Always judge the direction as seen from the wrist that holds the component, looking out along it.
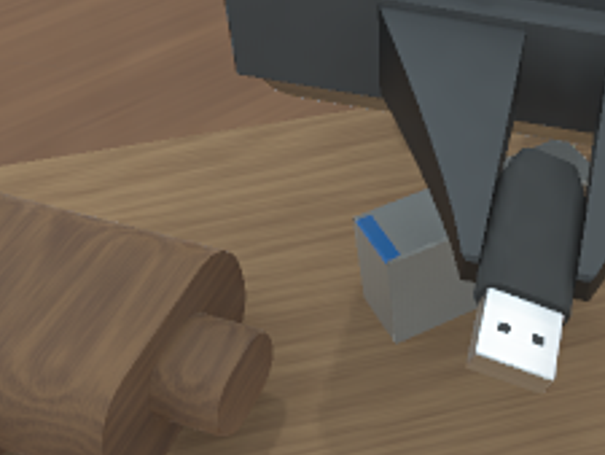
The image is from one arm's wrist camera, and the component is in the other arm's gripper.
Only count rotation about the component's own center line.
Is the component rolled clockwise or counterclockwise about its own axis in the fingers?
counterclockwise
